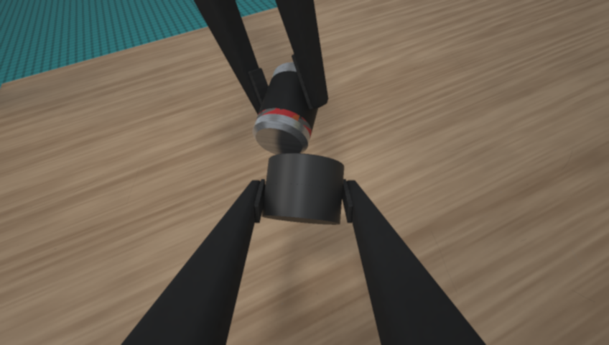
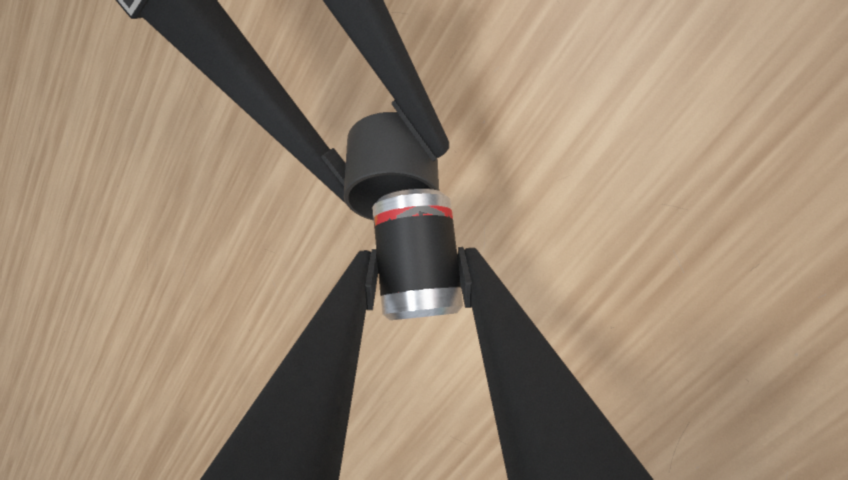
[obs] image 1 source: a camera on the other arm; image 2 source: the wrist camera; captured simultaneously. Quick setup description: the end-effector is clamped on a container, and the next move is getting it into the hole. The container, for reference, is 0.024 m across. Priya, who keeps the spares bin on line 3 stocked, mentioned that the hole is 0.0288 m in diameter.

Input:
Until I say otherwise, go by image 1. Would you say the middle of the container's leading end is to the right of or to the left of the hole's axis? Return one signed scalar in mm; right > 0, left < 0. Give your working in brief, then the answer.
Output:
Leading end at (278, 143), hole at (306, 163)
Gap along the axis ≈ 6.5 mm
Pushed straight in, it lands at (277, 158)
Its miss has a component of 29.6 px left
Scale that way ≈ 2.41 px/mm
Offset = 29.6 / 2.41 = 12.3 mm
Final answer: -12.3

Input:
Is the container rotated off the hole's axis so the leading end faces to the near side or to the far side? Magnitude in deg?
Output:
16° to the near side

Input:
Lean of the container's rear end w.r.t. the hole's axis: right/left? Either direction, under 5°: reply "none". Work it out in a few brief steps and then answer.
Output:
Leading end at (278, 143)
30 mm back along its center line: (296, 89)
If it were straight, that would be at (286, 76)
The difference has a component of 10.3 px right
At about 2.26 px/mm, that's 10.3 / 2.26 = 4.6 mm
Its rear end leans asin(4.6 / 30) = 9° that way, so its leading end points left
Final answer: right

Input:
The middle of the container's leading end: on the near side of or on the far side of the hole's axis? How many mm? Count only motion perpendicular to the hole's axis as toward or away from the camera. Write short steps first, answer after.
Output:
Image 1: leading end at (278, 143), hole at (306, 163)
Image 2: leading end at (411, 198), hole at (391, 199)
Let g be the gap along the axis, d the offset away from image 1's camera, and s the offset to the right in image 1
s ≈ -12.3 mm
In image 1 it looks 7.2 mm out along the axis: 0.97 g - 0.23 d - 0.01 s = 7.2
In image 2 it looks 5.9 mm across the axis (right is positive): 0.74 d - 0.68 s = 5.9
Solving: g = 6.5 mm, d = -3.3 mm
Final answer: 3.3 mm to the near side
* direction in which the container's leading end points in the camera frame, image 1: [-0.23, 0.86, -0.47]
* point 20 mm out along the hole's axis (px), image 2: (391, 253)
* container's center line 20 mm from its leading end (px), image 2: (417, 262)
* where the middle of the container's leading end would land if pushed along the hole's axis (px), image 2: (410, 180)
